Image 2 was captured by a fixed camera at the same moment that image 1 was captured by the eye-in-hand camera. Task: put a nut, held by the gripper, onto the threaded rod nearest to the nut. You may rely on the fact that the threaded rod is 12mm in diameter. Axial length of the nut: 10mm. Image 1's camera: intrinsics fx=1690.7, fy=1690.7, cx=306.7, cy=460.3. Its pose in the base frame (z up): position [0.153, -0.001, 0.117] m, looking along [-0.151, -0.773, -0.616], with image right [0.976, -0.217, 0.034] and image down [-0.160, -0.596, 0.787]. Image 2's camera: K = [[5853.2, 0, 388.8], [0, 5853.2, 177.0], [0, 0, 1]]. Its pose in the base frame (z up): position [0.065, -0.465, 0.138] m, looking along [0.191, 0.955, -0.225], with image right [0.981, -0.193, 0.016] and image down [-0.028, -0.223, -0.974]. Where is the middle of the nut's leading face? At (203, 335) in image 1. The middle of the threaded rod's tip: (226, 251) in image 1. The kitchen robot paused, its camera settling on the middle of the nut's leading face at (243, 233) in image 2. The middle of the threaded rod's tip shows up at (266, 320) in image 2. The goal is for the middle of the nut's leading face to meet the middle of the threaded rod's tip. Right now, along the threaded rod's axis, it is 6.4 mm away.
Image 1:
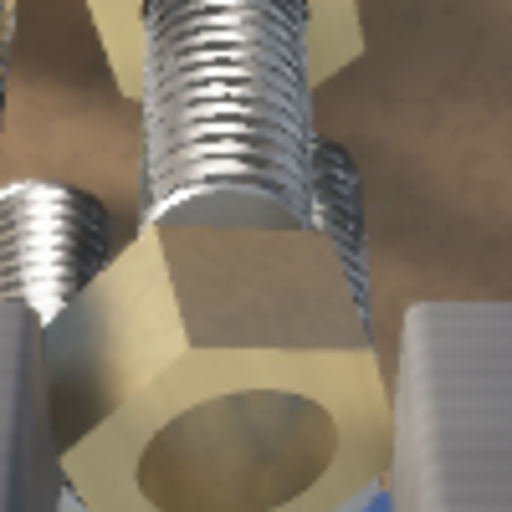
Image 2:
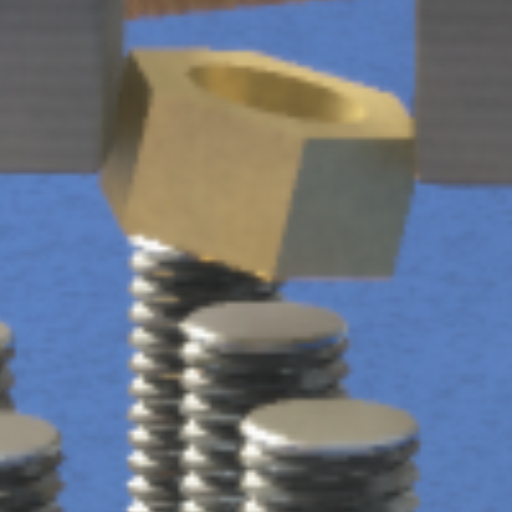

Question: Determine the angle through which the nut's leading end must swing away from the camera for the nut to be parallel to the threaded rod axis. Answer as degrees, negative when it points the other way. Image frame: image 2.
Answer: -1.2

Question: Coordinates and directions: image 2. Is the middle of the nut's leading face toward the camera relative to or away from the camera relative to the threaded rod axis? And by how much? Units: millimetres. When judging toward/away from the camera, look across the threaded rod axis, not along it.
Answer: Toward, 1 mm

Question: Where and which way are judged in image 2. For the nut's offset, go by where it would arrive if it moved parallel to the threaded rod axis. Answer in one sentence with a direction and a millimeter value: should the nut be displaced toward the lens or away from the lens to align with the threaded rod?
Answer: It should be displaced 1 mm away from the lens.

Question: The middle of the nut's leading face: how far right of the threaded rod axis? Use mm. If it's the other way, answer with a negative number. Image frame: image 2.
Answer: -2

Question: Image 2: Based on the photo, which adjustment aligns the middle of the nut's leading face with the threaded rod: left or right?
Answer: Right

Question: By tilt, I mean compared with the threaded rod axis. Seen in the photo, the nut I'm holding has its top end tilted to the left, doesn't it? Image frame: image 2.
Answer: No
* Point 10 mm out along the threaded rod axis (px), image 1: (227, 365)
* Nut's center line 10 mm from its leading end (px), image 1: (237, 456)
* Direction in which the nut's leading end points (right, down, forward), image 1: [-0.24, -0.77, 0.59]
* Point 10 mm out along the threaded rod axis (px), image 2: (267, 179)
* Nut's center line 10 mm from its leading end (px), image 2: (275, 95)
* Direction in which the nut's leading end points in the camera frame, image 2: [-0.23, 0.95, 0.24]
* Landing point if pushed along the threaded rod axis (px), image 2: (242, 323)
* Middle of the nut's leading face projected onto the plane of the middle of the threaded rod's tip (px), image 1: (203, 264)
